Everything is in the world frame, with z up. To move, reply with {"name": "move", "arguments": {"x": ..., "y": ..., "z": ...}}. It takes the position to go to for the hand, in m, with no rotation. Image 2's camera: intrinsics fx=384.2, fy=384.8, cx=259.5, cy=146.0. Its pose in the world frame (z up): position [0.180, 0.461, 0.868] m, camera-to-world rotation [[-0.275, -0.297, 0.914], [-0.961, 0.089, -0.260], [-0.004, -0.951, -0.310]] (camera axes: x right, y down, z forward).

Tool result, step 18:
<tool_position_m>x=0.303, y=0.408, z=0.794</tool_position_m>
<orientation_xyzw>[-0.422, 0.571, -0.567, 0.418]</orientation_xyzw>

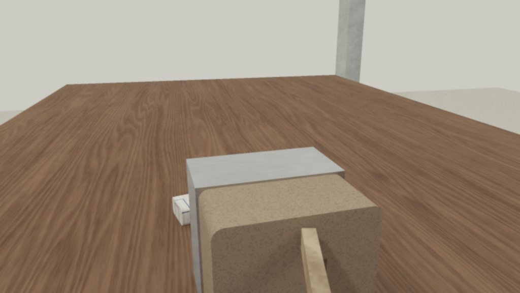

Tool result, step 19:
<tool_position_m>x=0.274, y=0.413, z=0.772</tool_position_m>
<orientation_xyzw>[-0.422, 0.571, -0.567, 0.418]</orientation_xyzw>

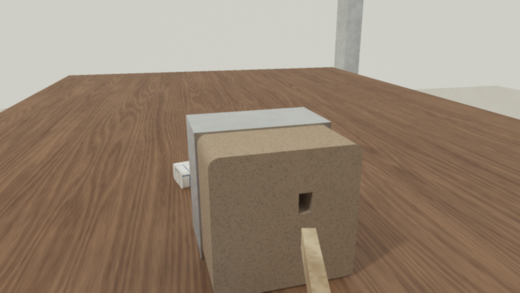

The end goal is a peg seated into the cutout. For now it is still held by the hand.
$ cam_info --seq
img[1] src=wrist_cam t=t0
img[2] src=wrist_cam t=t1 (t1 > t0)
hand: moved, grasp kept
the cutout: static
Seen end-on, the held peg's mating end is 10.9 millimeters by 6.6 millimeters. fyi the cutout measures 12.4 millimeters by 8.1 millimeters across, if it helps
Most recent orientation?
[-0.422, 0.571, -0.567, 0.418]
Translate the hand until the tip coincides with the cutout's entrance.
{"name": "move", "arguments": {"x": 0.306, "y": 0.401, "z": 0.773}}
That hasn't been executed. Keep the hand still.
{"name": "move", "arguments": {"x": 0.274, "y": 0.413, "z": 0.772}}
